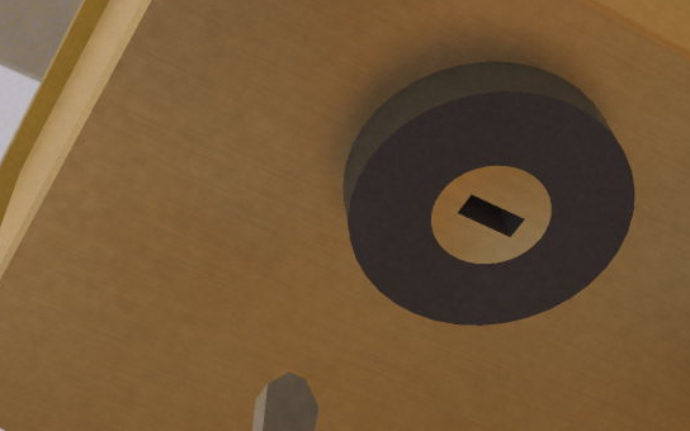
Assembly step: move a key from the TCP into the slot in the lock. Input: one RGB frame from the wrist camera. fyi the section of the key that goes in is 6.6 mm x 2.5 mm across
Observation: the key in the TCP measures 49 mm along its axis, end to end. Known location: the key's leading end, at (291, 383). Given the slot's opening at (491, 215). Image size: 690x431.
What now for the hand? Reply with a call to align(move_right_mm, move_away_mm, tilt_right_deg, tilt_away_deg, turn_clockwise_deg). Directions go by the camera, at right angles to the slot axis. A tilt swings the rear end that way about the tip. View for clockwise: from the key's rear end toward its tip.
align(23.8, -11.5, 5, 2, 0)
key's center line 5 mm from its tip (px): (288, 419)
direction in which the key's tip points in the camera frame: [0.08, -0.44, 0.90]
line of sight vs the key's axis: 45°
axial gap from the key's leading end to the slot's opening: 7 mm
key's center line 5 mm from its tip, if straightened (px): (293, 420)
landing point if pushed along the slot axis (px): (289, 334)
